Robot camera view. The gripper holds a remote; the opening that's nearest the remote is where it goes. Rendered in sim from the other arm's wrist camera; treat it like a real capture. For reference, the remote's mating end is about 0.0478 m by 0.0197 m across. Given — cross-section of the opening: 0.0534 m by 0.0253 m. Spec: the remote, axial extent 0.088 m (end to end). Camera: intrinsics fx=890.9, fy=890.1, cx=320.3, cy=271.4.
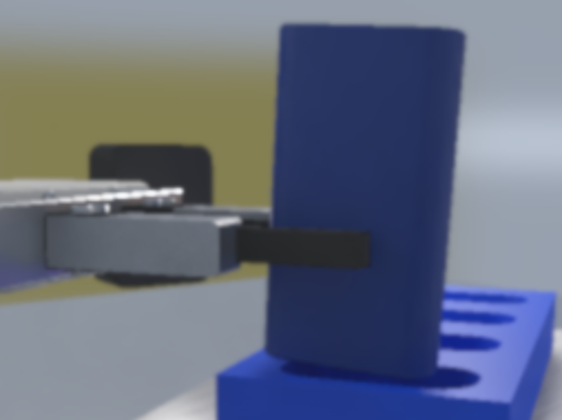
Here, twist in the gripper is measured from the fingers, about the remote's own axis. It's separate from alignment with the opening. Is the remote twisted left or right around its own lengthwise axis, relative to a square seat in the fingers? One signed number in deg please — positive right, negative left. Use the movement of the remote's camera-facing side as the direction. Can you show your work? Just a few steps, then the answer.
Across its tip, its midline runs from (271, 348) to (432, 374)
Square in the fingers, that would run from (269, 348) to (433, 373)
So it's rolled about 3° left
Answer: -3
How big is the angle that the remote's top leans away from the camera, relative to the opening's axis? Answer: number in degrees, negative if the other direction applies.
-3
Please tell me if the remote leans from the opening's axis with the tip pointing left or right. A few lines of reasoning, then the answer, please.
Tip at (349, 360)
50 mm back along its center line: (361, 176)
If it were straight, that would be at (352, 175)
The difference has a component of 9.2 px right
At about 3.81 px/mm, that's 9.2 / 3.81 = 2.4 mm
Its top leans asin(2.4 / 50) = 3° that way, so its tip points left
Answer: left
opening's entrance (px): (379, 371)
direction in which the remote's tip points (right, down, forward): [-0.06, 0.98, 0.18]
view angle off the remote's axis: 74°
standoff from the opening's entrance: 1.7 mm
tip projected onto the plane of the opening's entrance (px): (349, 366)
